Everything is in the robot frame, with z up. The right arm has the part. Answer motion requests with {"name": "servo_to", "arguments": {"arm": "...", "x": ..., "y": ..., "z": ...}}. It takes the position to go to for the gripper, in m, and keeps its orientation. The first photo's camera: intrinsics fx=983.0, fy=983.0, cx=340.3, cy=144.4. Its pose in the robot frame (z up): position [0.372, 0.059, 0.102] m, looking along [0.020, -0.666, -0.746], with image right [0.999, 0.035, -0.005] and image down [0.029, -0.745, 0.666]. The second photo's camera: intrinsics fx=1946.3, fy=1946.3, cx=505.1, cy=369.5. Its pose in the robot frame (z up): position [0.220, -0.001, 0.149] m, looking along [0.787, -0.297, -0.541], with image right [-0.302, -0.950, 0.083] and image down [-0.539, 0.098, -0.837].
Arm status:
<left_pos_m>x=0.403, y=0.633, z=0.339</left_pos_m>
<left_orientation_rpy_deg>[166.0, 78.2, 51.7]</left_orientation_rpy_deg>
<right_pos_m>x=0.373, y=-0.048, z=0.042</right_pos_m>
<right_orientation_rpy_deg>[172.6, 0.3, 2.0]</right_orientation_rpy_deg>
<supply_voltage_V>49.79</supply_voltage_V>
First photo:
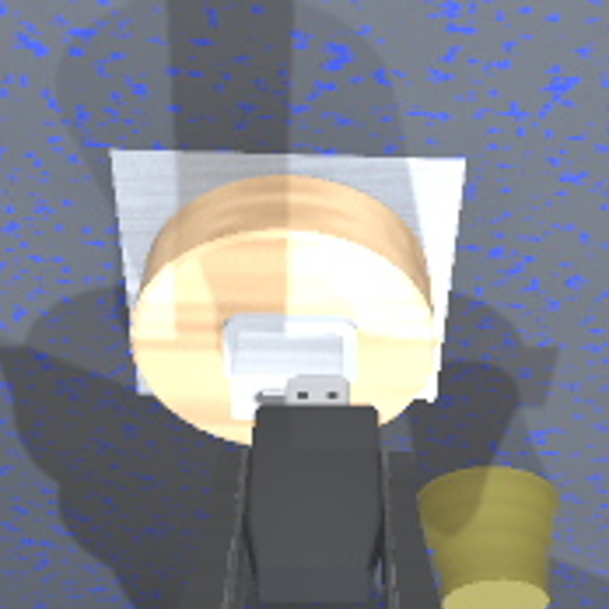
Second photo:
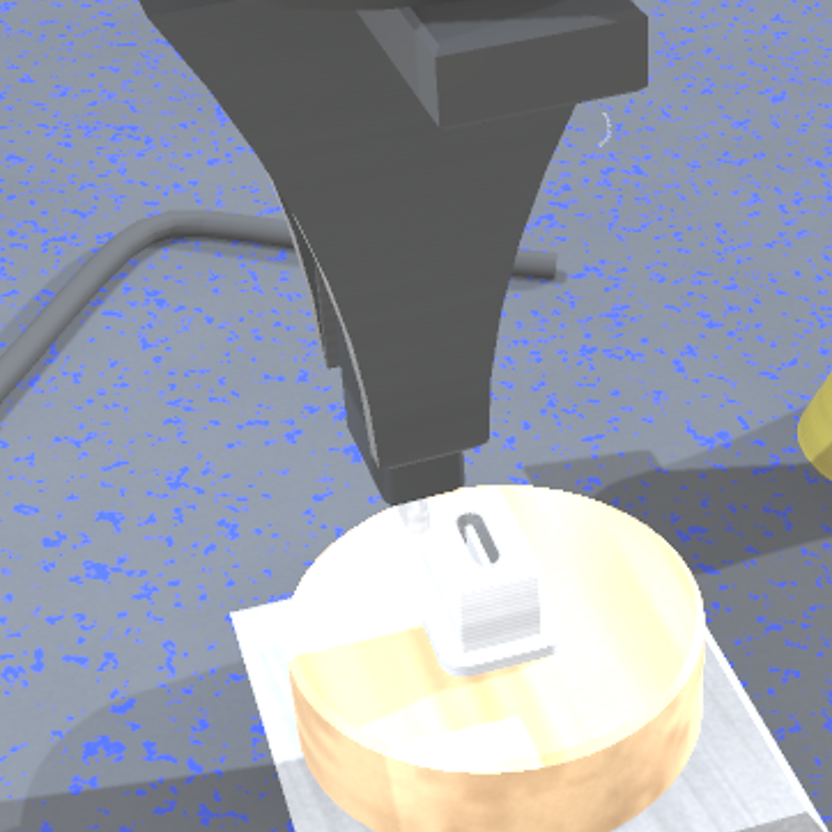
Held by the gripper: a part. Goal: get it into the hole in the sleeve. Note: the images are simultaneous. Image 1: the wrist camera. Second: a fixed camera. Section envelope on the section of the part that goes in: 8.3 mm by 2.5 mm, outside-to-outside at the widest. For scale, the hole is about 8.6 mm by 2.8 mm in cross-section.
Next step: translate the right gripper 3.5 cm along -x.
{"name": "servo_to", "arguments": {"arm": "right", "x": 0.338, "y": -0.048, "z": 0.042}}
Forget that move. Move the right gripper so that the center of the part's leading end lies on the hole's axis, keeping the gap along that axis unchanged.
{"name": "servo_to", "arguments": {"arm": "right", "x": 0.369, "y": -0.054, "z": 0.043}}
